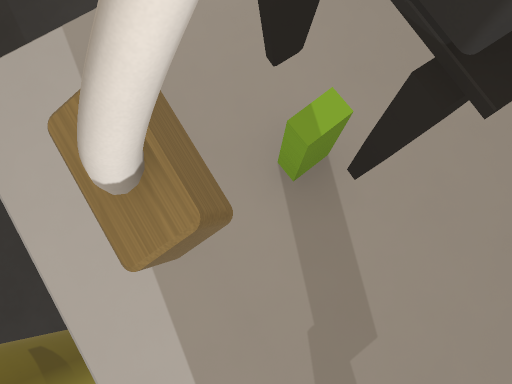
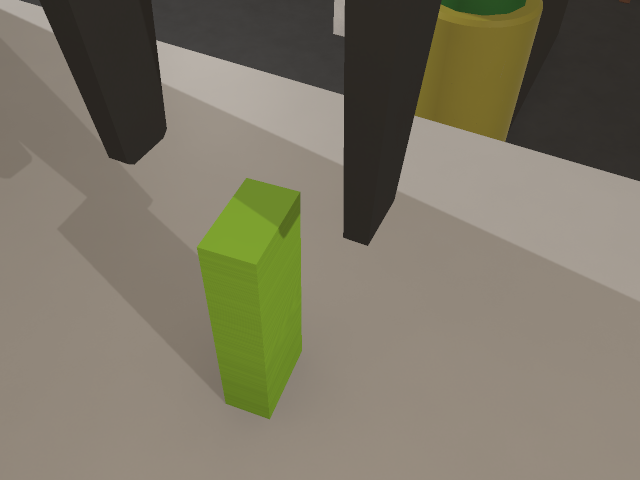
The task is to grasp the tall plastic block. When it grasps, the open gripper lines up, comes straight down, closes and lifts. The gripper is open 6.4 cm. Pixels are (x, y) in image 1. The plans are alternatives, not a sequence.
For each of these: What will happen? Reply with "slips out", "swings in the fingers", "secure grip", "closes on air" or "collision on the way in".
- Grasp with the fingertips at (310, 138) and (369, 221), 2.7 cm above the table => collision on the way in
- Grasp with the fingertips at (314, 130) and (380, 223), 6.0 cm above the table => collision on the way in
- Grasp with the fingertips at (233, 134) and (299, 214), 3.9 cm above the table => closes on air
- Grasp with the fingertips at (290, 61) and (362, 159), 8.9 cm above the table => closes on air
